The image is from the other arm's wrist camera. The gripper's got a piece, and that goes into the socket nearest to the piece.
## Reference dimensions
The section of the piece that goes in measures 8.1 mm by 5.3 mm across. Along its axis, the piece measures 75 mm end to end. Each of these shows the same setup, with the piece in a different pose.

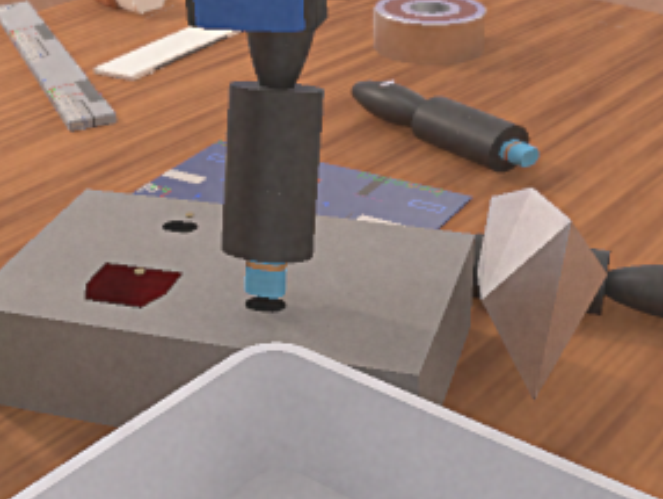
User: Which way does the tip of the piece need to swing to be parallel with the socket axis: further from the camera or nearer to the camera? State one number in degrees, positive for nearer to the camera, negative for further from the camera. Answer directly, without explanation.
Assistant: -12
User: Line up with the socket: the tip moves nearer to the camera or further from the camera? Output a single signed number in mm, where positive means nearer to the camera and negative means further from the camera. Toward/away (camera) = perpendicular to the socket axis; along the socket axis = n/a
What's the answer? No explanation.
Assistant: 0
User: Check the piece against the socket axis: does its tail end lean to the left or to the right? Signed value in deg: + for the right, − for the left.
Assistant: 6

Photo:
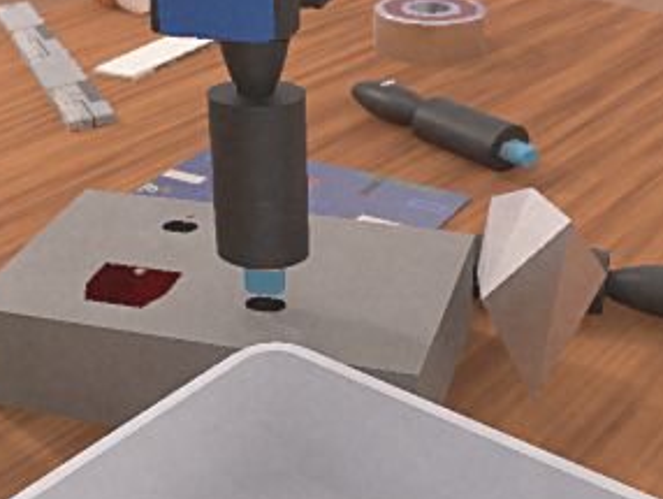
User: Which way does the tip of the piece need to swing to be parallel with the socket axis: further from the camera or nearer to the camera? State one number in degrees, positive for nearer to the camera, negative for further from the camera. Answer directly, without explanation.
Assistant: 0
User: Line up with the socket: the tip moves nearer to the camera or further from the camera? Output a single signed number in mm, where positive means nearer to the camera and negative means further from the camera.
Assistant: 0
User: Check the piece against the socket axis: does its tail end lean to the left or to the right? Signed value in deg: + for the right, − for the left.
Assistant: 0
